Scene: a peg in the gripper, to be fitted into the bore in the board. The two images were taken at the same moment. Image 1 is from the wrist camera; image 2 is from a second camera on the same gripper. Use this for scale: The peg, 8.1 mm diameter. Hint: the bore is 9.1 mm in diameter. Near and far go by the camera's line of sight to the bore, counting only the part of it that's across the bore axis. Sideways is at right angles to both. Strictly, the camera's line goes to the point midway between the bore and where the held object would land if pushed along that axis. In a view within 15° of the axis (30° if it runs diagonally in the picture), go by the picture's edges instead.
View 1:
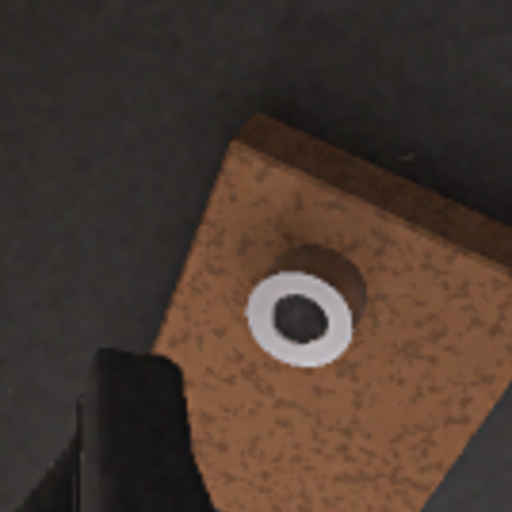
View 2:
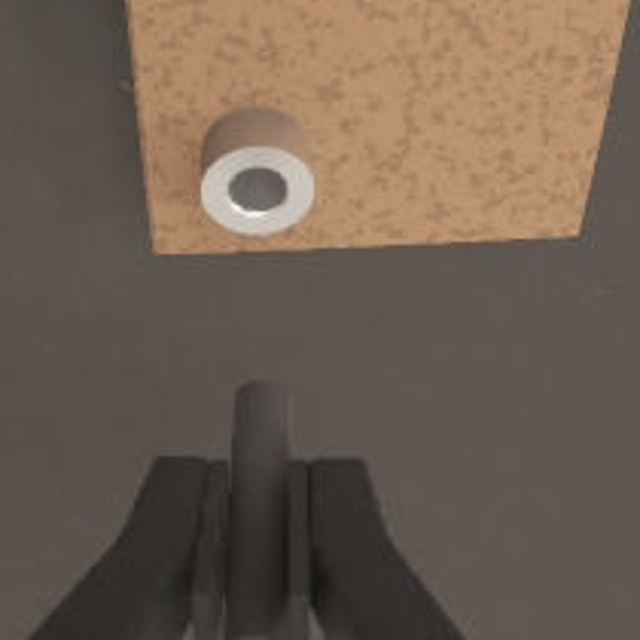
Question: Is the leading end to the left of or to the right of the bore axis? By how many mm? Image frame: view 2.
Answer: left, 0.9 mm
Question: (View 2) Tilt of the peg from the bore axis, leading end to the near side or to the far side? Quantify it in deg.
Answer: 0°
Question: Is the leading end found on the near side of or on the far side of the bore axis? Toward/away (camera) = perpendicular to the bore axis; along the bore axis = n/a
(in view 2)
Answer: far side
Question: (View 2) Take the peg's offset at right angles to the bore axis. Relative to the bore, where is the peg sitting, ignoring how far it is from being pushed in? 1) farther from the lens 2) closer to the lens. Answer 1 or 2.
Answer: 1
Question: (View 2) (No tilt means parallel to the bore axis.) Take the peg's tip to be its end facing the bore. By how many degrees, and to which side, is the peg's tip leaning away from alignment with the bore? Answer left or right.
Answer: 4 degrees, right
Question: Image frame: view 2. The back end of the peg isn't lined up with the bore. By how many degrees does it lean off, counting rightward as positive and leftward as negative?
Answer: -4°
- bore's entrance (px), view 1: (298, 320)
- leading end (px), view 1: (158, 377)
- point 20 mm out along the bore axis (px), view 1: (260, 386)
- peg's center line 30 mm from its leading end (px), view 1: (67, 497)
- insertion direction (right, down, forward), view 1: [0.43, -0.52, 0.74]
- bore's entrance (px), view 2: (257, 192)
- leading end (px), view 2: (262, 398)
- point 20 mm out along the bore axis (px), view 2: (262, 284)
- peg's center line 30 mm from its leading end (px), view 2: (257, 584)
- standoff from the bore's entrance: 29.7 mm
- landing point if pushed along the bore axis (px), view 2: (255, 254)
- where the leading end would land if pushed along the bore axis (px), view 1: (227, 281)
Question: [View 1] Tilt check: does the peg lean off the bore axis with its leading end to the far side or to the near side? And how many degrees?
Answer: far side, 4°
